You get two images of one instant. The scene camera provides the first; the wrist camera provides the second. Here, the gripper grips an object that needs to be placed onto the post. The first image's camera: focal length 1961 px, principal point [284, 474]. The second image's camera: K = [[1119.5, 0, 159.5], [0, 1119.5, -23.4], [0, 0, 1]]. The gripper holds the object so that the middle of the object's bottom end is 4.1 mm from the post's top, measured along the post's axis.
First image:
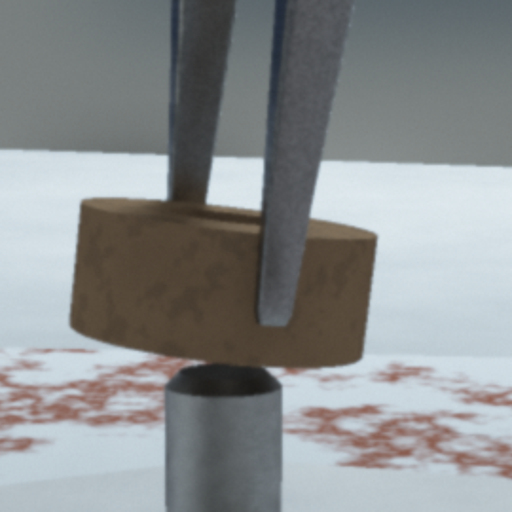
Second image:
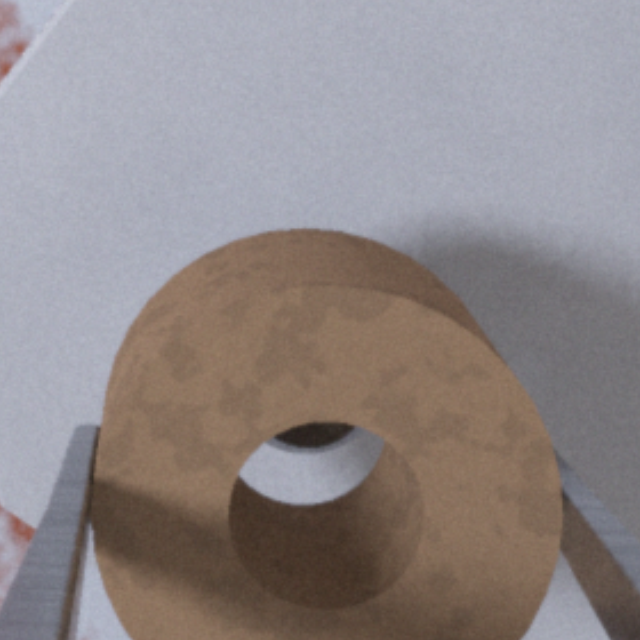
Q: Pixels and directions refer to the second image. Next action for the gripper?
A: Swing the object's back end 7° away from the camera, pivoting on its leading end. Move the object 1.2 mm right. Then push it straight on.
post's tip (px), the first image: [223, 371]
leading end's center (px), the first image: [216, 340]
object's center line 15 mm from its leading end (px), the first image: [228, 231]
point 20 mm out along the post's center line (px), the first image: [223, 224]
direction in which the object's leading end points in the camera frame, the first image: [-0.12, 0.97, 0.20]
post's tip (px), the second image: [309, 395]
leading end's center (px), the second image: [303, 423]
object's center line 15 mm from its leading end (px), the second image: [323, 504]
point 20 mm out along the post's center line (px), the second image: [335, 523]
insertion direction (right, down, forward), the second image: [0.02, -0.19, 0.98]
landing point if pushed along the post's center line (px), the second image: [299, 401]
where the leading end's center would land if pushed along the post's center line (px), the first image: [216, 370]
